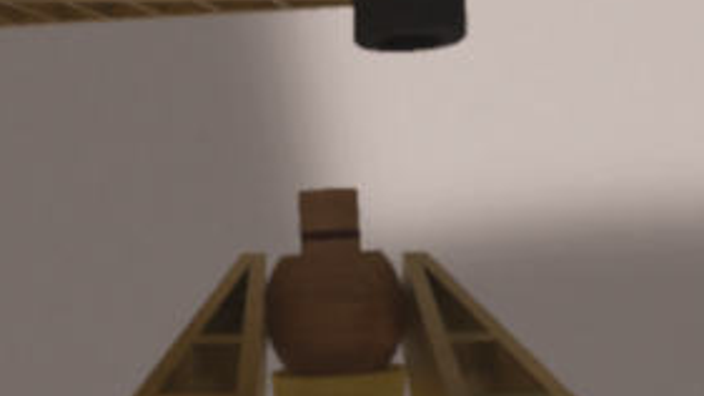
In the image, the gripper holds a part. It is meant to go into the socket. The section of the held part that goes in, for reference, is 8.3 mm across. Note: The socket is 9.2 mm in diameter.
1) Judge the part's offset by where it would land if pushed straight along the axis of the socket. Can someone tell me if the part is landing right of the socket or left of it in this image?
It's landing left of it.

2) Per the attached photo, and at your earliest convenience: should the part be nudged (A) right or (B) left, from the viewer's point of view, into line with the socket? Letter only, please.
A

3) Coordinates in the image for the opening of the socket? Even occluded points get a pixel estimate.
[410, 41]

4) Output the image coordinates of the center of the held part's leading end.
[327, 189]

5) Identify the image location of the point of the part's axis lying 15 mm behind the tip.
[333, 298]

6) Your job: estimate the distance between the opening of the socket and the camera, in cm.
14.6 cm

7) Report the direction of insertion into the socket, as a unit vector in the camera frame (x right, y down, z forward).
[-0.03, -1.00, -0.01]

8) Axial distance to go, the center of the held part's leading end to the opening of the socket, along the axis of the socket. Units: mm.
19.7 mm

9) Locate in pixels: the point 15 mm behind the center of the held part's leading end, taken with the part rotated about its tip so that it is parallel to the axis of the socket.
[331, 298]

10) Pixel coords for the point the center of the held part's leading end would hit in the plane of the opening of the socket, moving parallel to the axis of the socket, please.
[322, 45]
